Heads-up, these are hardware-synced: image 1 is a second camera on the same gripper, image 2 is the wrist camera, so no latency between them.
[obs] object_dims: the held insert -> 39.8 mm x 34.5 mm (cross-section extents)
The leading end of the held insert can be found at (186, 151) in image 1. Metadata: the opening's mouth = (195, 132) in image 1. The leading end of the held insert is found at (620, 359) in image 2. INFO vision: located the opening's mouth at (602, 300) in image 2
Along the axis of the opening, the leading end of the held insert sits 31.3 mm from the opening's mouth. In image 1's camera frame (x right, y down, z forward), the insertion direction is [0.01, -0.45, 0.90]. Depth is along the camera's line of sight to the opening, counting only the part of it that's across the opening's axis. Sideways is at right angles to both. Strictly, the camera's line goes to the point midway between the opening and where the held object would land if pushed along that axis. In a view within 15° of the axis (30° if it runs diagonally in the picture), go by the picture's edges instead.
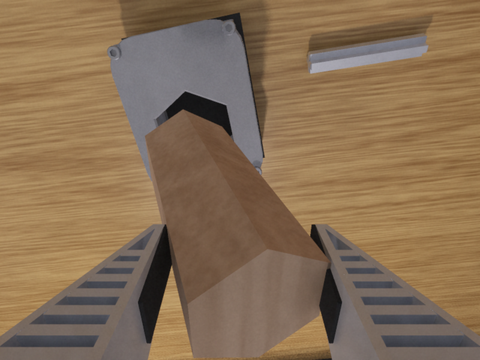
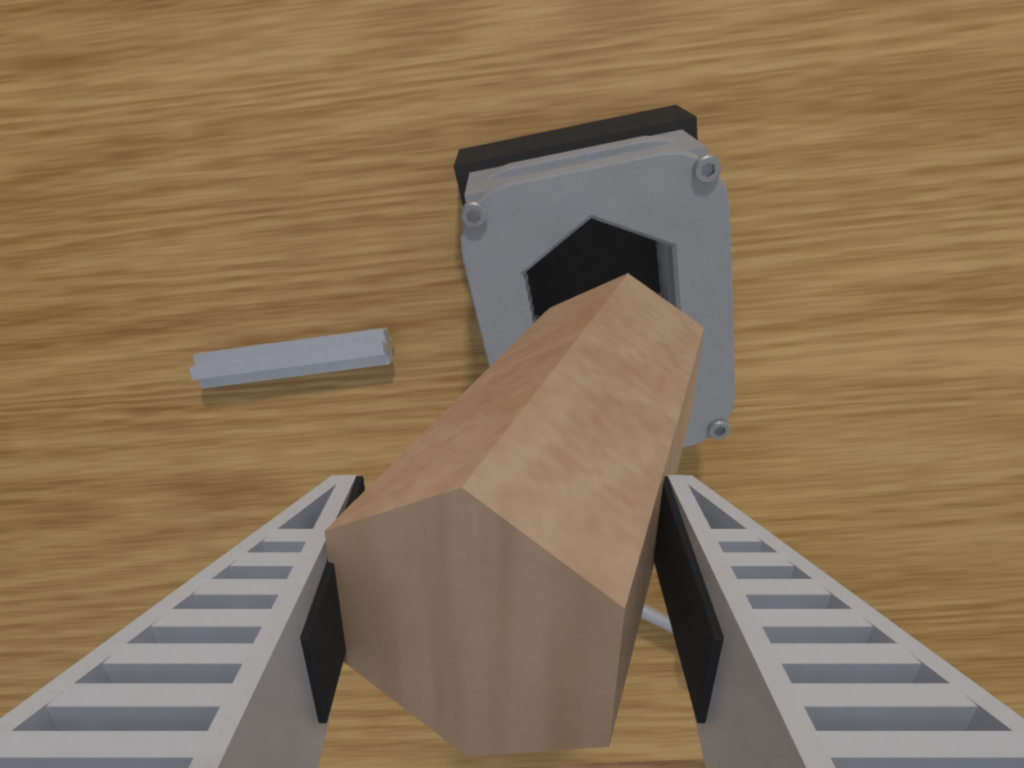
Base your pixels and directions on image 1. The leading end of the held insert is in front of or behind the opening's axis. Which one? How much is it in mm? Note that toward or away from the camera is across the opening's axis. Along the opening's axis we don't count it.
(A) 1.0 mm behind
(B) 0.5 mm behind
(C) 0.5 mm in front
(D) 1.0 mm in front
D
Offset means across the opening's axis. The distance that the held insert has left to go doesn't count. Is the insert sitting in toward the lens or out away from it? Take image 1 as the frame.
in
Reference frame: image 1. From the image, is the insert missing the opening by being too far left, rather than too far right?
Yes
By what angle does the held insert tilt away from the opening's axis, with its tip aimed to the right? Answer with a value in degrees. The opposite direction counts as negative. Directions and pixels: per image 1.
-21
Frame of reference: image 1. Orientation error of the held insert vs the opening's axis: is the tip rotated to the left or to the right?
Left
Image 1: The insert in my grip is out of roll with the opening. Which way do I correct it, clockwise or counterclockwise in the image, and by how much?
Counterclockwise, by 11°.
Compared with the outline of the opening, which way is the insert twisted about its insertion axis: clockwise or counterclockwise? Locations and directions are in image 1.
It's twisted clockwise.
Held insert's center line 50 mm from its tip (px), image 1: (216, 215)
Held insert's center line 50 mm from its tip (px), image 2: (559, 467)
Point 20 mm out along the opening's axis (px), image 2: (612, 332)
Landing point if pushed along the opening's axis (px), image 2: (602, 305)
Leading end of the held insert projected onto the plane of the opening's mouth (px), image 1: (195, 130)
